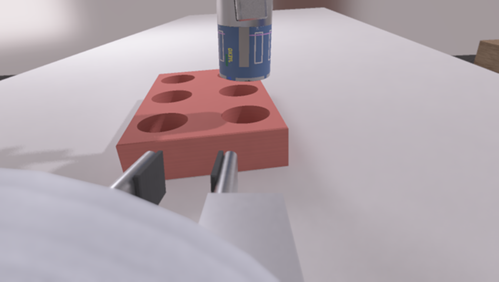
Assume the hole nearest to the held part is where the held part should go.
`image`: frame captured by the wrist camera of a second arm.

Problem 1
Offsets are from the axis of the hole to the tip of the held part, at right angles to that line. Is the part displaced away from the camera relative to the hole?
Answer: No
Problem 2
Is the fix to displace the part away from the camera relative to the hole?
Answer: Yes
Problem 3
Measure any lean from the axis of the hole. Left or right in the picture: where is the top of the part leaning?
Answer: Right
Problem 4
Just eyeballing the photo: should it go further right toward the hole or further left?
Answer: It should go further left.
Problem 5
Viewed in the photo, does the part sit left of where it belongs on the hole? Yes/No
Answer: No
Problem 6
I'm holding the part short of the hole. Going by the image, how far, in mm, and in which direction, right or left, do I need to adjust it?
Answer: 1 mm, left
